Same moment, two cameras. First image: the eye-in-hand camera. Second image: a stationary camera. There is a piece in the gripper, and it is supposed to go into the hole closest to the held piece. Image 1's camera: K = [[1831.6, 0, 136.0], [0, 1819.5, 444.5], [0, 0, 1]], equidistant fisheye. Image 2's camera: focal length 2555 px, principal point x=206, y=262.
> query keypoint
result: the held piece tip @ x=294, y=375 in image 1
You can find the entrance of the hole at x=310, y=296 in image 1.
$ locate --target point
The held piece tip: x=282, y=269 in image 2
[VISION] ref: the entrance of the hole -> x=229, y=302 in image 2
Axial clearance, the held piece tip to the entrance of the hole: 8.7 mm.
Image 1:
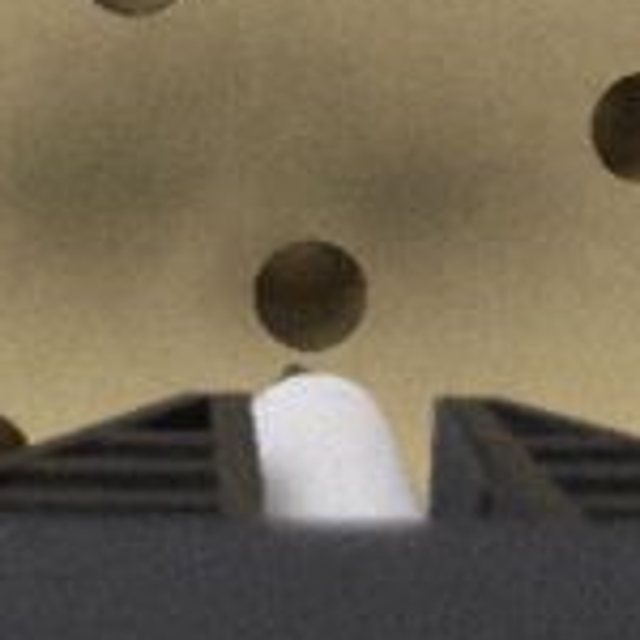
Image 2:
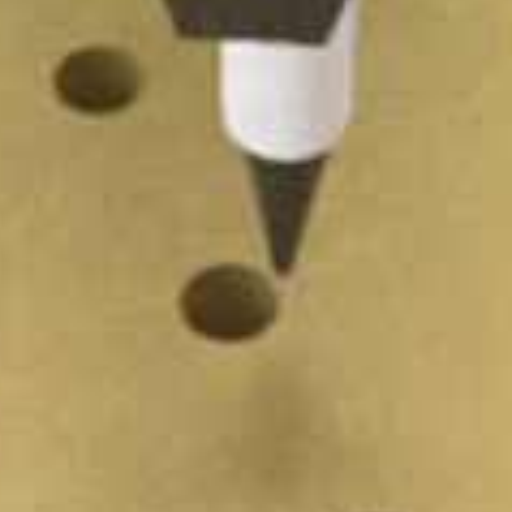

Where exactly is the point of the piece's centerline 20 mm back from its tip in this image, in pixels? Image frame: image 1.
x=310, y=432
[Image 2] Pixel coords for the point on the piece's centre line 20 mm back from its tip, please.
x=286, y=145
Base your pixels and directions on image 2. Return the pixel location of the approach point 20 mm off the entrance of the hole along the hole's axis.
x=227, y=183
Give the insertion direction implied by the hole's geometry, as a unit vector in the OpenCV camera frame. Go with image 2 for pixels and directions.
[0.02, 0.62, 0.78]
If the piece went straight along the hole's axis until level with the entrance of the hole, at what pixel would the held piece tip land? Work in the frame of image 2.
x=282, y=319
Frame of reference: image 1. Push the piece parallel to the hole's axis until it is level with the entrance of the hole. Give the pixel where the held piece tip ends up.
x=288, y=354
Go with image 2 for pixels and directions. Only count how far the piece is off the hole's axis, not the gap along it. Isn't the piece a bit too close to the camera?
Yes
